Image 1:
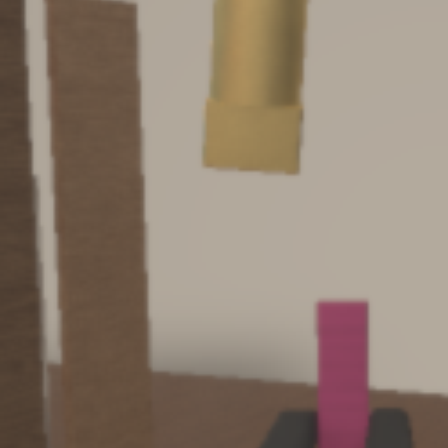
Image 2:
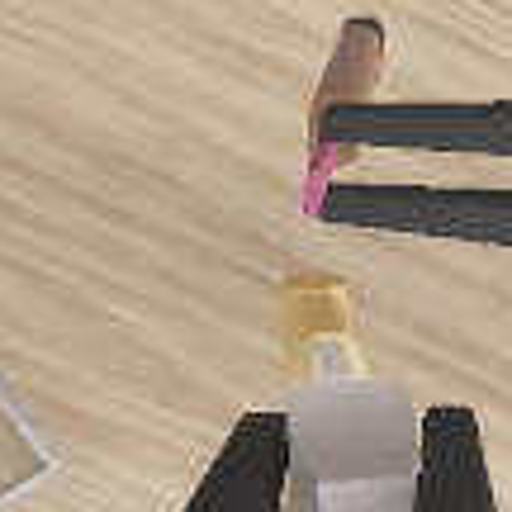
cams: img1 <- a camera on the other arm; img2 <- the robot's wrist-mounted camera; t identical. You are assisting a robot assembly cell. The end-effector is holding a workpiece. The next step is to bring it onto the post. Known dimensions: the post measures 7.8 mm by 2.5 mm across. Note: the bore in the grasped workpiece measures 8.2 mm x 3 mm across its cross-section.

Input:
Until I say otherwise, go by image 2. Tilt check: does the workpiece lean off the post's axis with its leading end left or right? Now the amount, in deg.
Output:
Left, 8 degrees

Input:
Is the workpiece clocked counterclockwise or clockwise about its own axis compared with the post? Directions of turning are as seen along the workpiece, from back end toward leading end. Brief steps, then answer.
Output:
Across its leading end, its midline runs from (282, 319) to (342, 316)
Matched to the post, that would run from (283, 316) to (341, 319)
So it's rolled about 7° counterclockwise
=> Counterclockwise

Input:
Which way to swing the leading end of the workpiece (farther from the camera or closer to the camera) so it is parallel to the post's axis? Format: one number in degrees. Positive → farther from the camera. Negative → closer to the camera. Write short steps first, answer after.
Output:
Leading end at (312, 318)
50 mm back along its center line: (343, 434)
If it were straight, that would be at (271, 469)
The difference has a component of 49.8 px closer to the camera
At about 7.75 px/mm, that's 49.8 / 7.75 = 6.4 mm
Its back end leans asin(6.4 / 50) = 7° that way, so its leading end points farther from the camera
=> -7

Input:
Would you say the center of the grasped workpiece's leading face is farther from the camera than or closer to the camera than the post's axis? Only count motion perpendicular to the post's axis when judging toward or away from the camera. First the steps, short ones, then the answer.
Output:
Image 2: leading end at (312, 318), post at (311, 193)
Image 1: leading end at (251, 166), post at (342, 302)
Let g be the gap along the axis, d the offset away from image 2's camera, and s the offset to the right in image 2
s ≈ 5.6 mm
In image 2 it looks 17.5 mm out along the axis: 0.3 g + 0.95 d - 0.04 s = 17.5
In image 1 it looks 20.2 mm out along the axis: 0.99 g + 0.03 d - 0.1 s = 20.2
Solving: g = 20.6 mm, d = 12.2 mm
=> Farther

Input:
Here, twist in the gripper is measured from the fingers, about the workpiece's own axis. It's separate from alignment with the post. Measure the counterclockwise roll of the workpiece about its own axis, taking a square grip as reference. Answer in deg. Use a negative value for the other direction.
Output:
-1

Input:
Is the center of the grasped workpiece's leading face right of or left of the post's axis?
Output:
Right

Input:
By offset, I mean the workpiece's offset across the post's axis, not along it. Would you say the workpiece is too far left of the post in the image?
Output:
No
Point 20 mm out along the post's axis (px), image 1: (340, 170)
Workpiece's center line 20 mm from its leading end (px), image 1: (259, 29)
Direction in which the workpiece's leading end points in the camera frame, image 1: [-0.10, 0.97, 0.24]
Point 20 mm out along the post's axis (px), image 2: (298, 231)
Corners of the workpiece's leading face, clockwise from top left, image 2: (281, 274), (340, 270), (343, 361), (284, 365)
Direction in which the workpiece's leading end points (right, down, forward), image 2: [-0.20, -0.21, 0.96]
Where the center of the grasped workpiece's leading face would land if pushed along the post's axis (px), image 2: (324, 272)
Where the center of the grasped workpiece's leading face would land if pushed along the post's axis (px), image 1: (254, 304)
